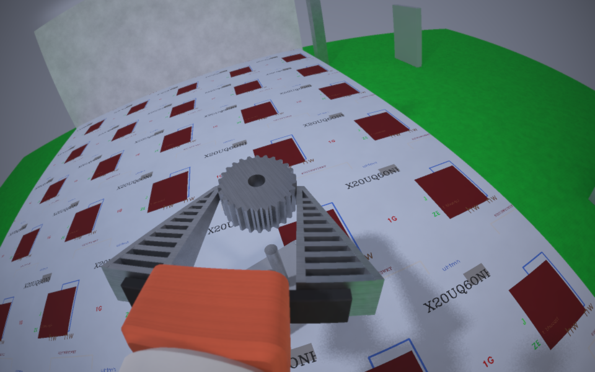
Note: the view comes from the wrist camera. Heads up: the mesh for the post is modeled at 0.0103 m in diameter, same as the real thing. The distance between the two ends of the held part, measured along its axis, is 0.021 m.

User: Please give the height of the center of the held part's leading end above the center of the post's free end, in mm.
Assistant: 40 mm
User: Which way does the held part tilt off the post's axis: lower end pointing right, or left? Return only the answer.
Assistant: left
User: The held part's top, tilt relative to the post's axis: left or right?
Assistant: right
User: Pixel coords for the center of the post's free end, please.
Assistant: (270, 249)
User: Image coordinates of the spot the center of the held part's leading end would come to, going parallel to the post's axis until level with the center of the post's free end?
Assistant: (272, 239)
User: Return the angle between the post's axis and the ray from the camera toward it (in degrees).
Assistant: 39 deg
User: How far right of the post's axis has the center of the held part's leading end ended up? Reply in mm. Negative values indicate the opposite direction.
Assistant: +4
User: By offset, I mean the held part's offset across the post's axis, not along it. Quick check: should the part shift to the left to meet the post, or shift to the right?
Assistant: It should shift to the left.
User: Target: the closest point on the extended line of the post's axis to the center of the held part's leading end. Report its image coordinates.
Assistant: (256, 213)
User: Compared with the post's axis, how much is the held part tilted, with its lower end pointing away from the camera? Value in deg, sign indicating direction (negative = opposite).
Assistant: +8
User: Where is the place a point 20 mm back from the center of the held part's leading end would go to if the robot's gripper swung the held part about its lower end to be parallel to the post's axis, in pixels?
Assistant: (252, 180)
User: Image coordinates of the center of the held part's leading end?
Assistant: (259, 202)
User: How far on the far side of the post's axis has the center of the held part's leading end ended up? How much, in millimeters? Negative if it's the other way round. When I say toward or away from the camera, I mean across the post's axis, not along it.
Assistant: +9
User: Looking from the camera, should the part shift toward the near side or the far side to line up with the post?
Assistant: Near side
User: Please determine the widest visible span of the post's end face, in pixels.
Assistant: 13 px
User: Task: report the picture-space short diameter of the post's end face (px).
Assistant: 10 px
